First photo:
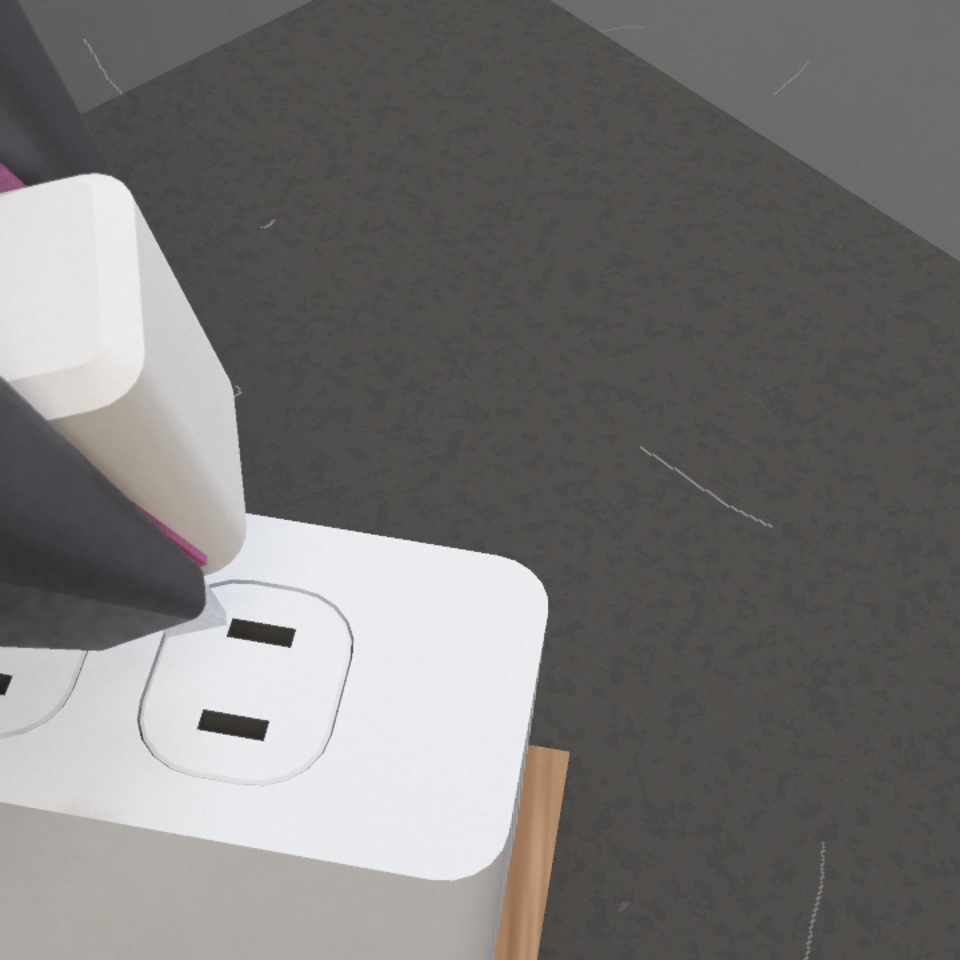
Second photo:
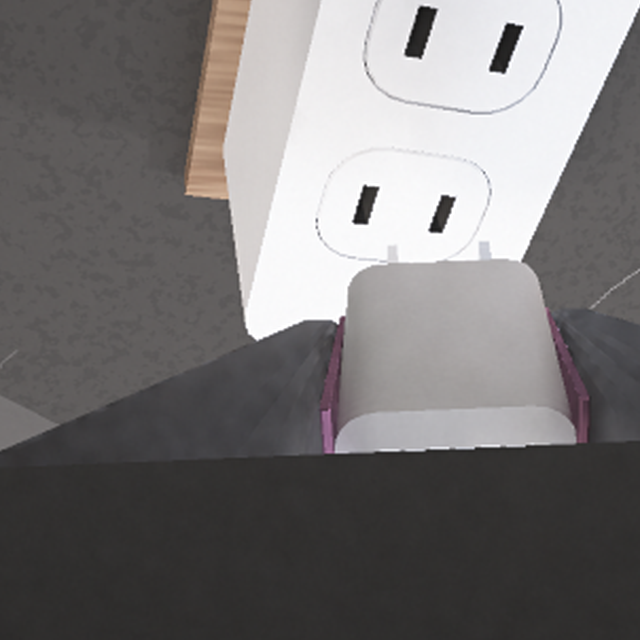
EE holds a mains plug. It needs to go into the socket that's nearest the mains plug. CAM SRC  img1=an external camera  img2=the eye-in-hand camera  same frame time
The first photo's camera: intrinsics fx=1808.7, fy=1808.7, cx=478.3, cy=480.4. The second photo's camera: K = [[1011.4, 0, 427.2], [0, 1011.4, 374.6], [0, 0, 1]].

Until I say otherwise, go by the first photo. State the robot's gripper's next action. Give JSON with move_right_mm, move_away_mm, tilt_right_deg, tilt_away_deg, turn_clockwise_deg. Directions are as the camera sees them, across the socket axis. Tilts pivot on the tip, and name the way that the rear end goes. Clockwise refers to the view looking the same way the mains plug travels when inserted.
{"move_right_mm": 4.8, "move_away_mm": -1.5, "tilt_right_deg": 14, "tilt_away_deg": 10, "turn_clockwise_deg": 18}
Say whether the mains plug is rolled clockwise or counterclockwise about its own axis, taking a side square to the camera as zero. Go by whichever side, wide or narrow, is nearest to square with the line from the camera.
clockwise
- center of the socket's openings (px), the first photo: [247, 678]
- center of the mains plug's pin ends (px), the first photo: [193, 571]
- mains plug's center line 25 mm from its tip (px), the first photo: [114, 455]
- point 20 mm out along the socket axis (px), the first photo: [240, 568]
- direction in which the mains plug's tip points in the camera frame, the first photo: [0.15, 0.47, 0.87]
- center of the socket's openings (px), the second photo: [404, 210]
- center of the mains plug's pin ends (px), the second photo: [438, 261]
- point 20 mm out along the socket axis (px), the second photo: [431, 296]
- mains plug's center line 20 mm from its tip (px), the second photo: [444, 336]
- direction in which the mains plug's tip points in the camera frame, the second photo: [-0.03, -0.56, 0.83]
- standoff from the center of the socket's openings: 18.2 mm
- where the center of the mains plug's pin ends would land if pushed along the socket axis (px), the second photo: [412, 183]
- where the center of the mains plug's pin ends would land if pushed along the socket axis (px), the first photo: [203, 671]
